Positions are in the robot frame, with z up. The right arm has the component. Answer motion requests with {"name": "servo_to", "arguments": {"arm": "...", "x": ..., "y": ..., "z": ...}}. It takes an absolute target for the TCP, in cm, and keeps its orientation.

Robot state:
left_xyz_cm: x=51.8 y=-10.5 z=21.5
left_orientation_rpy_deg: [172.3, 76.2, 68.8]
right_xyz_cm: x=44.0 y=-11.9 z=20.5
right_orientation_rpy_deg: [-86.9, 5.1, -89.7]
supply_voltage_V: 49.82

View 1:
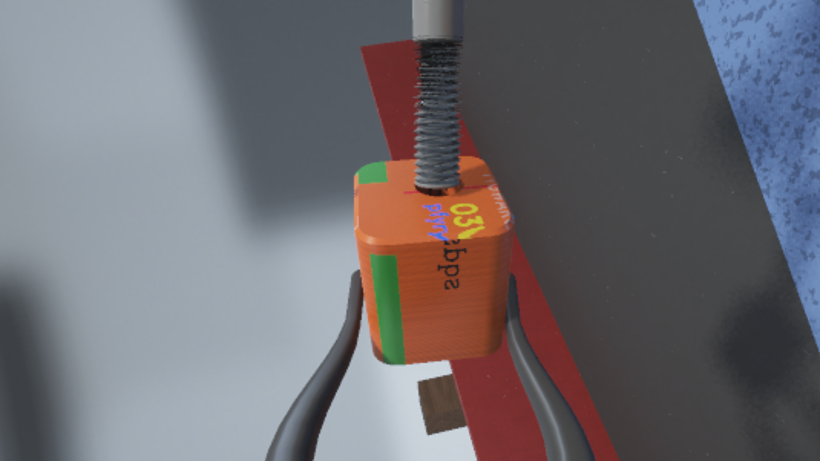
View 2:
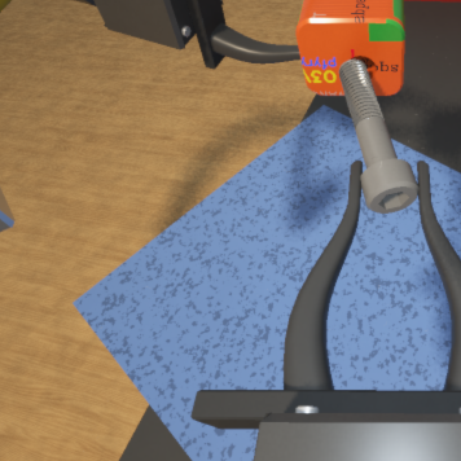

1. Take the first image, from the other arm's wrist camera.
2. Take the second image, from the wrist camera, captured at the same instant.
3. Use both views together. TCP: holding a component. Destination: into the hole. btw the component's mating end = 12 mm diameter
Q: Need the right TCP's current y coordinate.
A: -11.9 cm

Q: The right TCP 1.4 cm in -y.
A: {"name": "servo_to", "arguments": {"arm": "right", "x": 44.0, "y": -13.3, "z": 20.5}}
